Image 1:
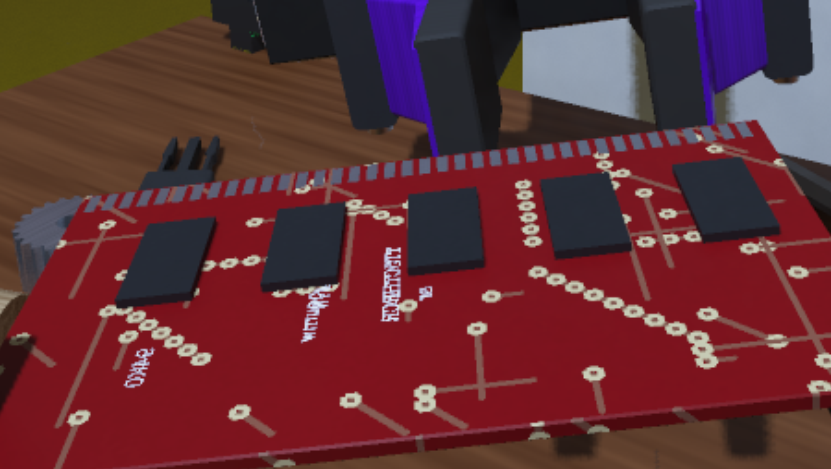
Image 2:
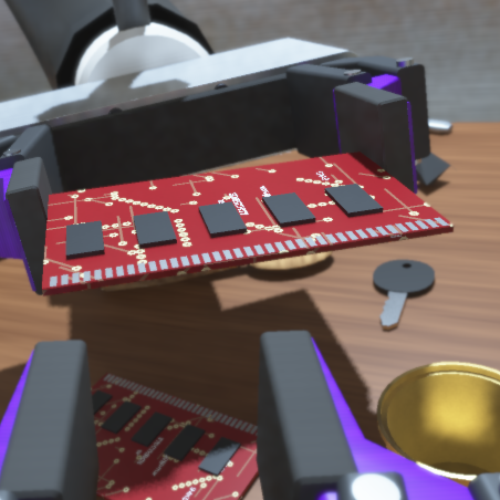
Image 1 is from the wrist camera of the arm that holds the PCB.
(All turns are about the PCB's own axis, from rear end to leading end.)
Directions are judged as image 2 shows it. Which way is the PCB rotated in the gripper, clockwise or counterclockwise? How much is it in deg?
Clockwise, 6 degrees
